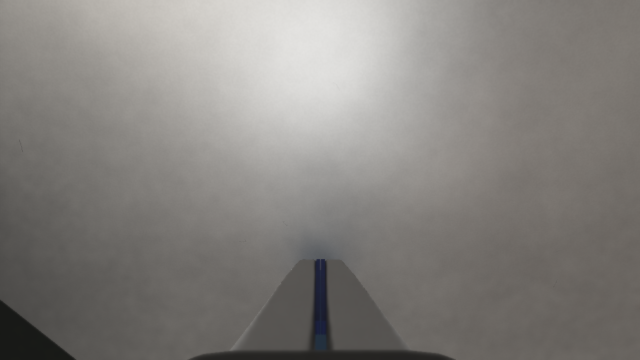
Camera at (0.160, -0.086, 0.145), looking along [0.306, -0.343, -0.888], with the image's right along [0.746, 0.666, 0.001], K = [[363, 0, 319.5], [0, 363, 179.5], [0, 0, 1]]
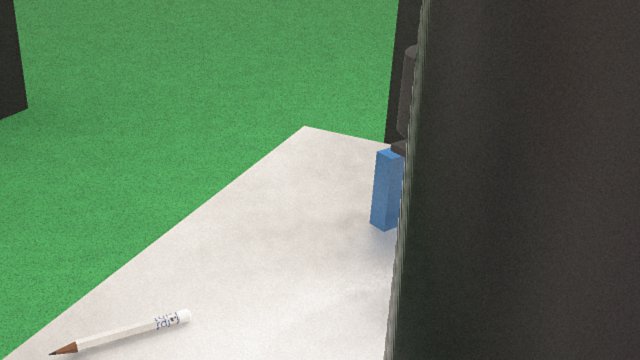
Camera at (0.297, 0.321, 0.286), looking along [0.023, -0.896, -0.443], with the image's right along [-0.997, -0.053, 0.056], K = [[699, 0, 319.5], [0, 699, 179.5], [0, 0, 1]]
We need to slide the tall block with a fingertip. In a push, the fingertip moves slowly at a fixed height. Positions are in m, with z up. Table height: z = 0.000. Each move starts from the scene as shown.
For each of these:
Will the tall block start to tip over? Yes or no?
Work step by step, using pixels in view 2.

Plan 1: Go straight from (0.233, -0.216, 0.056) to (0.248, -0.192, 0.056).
Center of mass: (391, 188)
Path: (415, 149) to (398, 160)
The push is 0.056 m up, and the edge of the base is 0.014 m past the center of mass.
Tipping takes table friction over about 0.2, and most tables have more.
Answer: Yes

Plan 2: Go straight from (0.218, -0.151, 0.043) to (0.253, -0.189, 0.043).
Center of mass: (391, 188)
Path: (438, 200) to (391, 175)
The push is 0.043 m up, and the edge of the base is 0.009 m past the center of mass.
Tipping takes table friction over about 0.2, and most tables have more.
Answer: Yes
